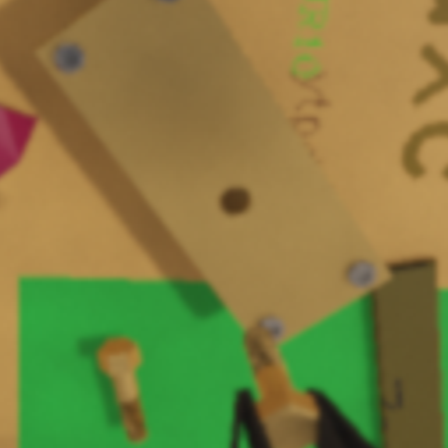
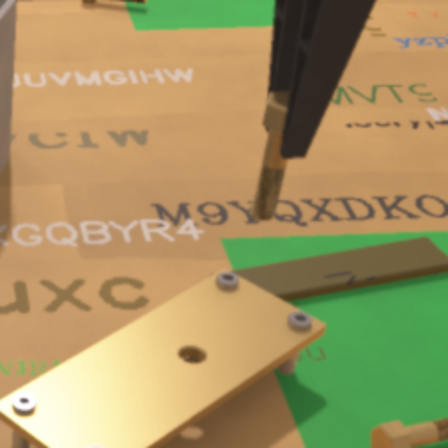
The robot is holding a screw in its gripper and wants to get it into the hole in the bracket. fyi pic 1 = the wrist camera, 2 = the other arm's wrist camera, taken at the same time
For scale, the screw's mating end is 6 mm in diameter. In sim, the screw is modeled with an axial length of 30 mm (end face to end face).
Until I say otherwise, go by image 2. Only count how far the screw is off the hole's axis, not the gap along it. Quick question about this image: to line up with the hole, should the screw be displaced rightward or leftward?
It should be displaced leftward.
